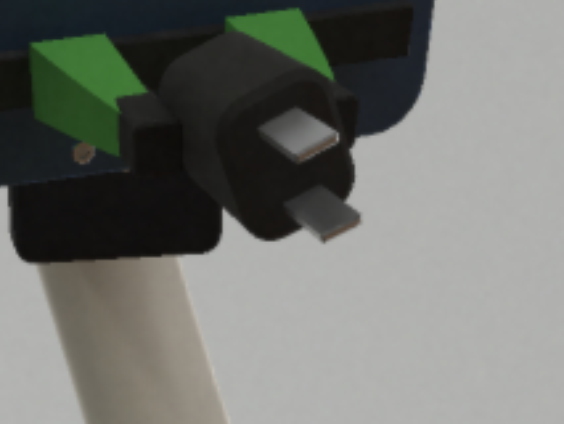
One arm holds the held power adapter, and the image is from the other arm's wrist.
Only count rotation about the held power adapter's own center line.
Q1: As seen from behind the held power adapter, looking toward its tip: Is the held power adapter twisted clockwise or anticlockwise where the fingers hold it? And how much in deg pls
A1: Clockwise, 21 deg
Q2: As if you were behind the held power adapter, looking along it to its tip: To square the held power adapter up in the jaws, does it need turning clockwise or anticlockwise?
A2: Anticlockwise
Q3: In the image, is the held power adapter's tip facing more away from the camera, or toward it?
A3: Toward
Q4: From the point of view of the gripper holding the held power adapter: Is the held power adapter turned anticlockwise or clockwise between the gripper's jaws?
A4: Clockwise
